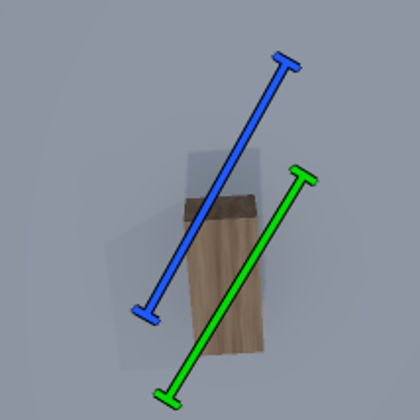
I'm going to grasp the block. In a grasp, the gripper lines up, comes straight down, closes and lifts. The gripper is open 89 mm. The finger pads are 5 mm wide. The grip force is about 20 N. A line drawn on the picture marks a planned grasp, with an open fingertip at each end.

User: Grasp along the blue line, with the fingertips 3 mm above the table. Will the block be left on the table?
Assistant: Yes.
